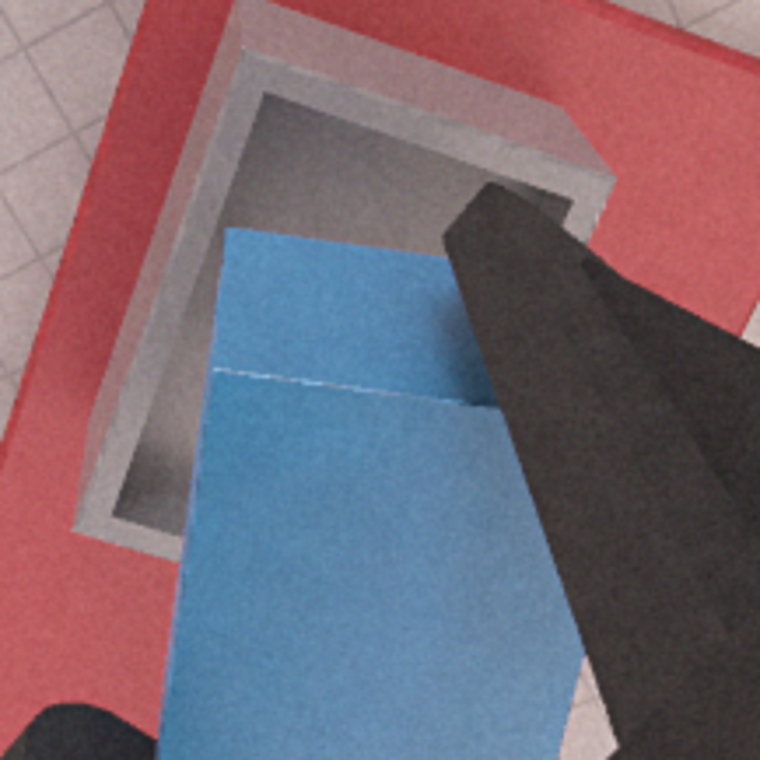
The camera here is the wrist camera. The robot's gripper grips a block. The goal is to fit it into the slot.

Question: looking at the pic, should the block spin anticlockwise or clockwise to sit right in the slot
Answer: clockwise
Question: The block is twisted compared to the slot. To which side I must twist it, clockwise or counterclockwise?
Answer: Clockwise
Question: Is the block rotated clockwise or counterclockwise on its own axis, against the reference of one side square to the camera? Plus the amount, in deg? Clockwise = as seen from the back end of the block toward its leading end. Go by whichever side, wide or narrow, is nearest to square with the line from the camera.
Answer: clockwise, 14 deg
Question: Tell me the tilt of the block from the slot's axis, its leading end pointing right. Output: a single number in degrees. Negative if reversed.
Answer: 2
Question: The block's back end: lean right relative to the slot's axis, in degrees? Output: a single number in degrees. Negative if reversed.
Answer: -2
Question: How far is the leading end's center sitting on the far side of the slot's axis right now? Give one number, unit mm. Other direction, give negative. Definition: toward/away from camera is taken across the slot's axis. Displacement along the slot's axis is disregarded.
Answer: 0.1
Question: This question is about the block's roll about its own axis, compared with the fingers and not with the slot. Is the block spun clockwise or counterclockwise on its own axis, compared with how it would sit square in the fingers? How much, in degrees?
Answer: counterclockwise, 30 deg
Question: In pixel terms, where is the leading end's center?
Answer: (357, 491)
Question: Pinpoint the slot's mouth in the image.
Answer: (334, 363)
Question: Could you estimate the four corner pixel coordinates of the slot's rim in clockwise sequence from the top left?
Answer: (264, 91), (574, 199), (395, 602), (110, 516)
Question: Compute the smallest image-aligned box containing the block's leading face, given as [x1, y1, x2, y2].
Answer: [163, 226, 574, 723]
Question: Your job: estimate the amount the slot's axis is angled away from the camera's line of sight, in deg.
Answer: 22 deg
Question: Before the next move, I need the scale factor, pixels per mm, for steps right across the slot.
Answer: 13.2
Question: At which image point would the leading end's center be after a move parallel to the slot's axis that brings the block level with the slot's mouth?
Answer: (334, 365)
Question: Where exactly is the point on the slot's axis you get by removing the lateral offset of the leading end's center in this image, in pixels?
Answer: (357, 489)
